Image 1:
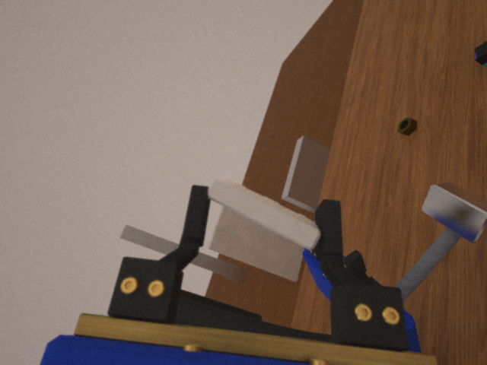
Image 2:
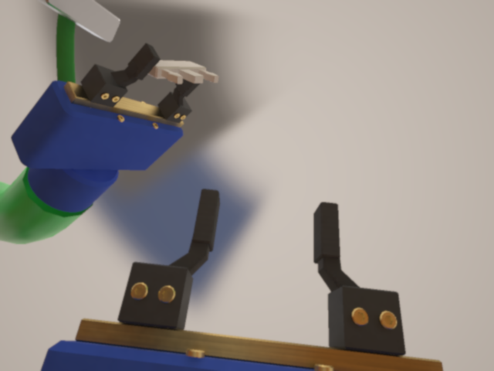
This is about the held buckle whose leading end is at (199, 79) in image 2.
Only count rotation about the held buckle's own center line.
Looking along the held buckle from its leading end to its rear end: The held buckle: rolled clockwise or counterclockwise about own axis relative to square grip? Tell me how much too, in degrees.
counterclockwise, 19°

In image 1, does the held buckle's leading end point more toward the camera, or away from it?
away

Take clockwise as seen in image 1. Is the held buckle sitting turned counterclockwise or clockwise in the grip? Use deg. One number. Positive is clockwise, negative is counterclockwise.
+19

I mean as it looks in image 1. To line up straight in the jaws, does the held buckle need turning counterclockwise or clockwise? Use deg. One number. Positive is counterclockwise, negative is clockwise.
+19

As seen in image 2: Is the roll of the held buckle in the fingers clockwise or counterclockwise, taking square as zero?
counterclockwise

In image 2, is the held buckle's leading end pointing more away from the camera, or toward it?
toward
